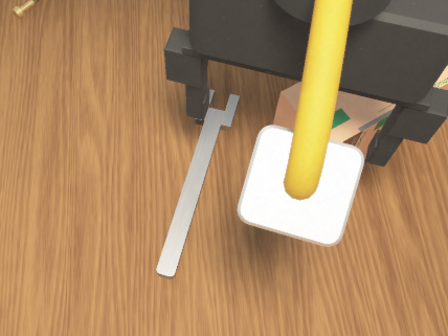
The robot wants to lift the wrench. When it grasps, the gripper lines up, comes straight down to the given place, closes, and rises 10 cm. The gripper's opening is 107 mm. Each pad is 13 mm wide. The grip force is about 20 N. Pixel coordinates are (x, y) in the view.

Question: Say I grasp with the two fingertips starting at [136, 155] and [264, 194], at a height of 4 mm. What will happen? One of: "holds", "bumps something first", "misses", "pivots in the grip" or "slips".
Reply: holds
